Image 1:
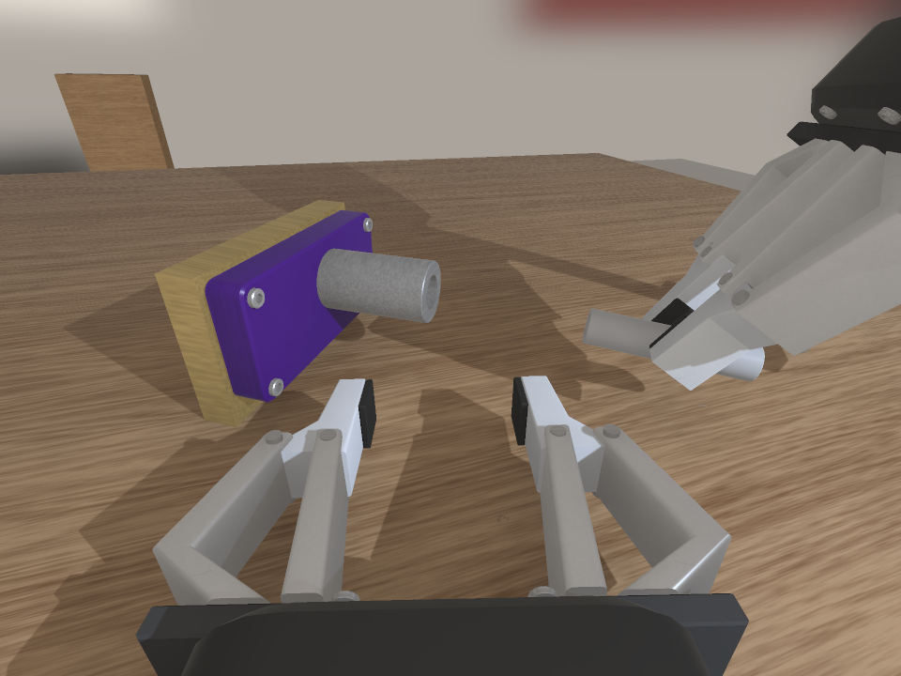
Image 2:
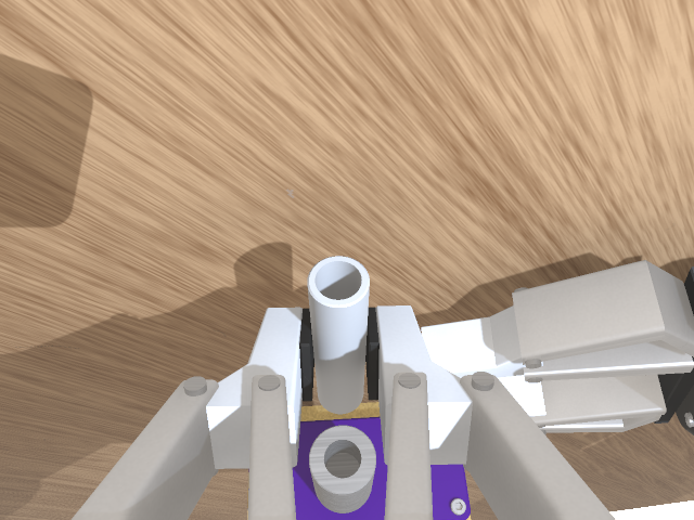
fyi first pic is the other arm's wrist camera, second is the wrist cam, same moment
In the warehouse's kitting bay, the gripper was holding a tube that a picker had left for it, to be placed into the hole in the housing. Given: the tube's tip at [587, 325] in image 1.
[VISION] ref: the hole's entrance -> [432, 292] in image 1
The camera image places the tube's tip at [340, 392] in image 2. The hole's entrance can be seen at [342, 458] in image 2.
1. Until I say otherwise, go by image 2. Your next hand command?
Tilt the tube's tail end 5° toward the bottom of the picture, pivoting on its tip. Move the tube 5 mm toward the bottom of the picture. Then push it straight in.
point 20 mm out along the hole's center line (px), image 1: [479, 298]
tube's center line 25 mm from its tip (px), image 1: [654, 340]
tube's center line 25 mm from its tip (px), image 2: [339, 353]
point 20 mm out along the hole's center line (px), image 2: [342, 445]
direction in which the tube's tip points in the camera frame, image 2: [0.00, 0.59, 0.80]
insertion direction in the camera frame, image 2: [0.00, 0.52, 0.85]
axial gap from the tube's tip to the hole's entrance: 63 mm
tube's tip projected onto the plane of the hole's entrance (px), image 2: [341, 444]
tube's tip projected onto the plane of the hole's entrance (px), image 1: [432, 303]
